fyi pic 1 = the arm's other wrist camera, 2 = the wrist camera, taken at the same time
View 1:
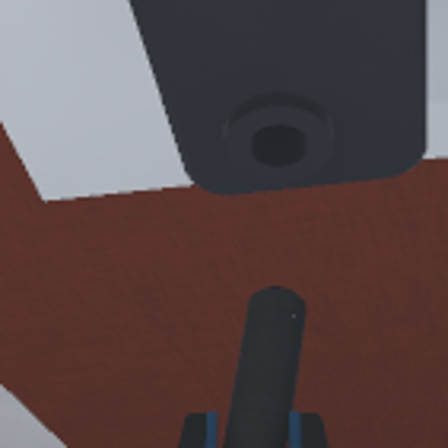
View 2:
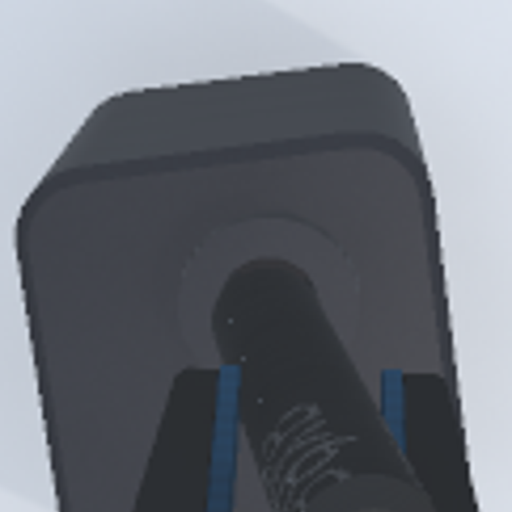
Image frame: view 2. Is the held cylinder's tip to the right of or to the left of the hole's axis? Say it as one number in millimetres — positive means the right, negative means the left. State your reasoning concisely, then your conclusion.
Tip at (264, 315), hole at (268, 305)
Gap along the axis ≈ 27.0 mm
Pushed straight in, it lands at (272, 246)
Its miss has a component of 4.2 px to the right
Scale that way ≈ 9.69 px/mm
Offset = 4.2 / 9.69 = 0.4 mm
Answer: 0.4

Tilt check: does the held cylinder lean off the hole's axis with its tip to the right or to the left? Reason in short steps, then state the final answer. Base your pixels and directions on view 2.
Tip at (264, 315)
30 mm back along its center line: (311, 423)
If it were straight, that would be at (251, 423)
The difference has a component of 60.2 px to the right
At about 13.53 px/mm, that's 60.2 / 13.53 = 4.4 mm
Its back end leans asin(4.4 / 30) = 8° that way, so its tip points to the left
Answer: Left

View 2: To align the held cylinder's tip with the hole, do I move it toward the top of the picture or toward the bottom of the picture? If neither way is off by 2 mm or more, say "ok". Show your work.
Tip at (264, 315), hole at (268, 305)
Gap along the axis ≈ 27.0 mm
Pushed straight in, it lands at (272, 246)
Its miss has a component of 59.9 px toward the top of the picture
Scale that way ≈ 9.35 px/mm
Offset = 59.9 / 9.35 = 6.4 mm
Answer: Down
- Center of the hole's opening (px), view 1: (278, 146)
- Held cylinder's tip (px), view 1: (279, 297)
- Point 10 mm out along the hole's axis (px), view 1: (279, 191)
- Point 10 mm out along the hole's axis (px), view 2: (265, 332)
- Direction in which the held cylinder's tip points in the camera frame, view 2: [-0.18, -0.15, 0.97]
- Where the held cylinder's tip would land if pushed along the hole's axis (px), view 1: (276, 171)

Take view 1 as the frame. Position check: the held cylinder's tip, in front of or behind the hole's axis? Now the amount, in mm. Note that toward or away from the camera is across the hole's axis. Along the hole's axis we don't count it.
Behind, 6.4 mm

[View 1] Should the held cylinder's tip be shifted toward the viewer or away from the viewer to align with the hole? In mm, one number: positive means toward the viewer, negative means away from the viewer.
6.4

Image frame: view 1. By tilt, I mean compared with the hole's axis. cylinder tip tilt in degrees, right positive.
9

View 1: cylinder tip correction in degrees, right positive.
-9
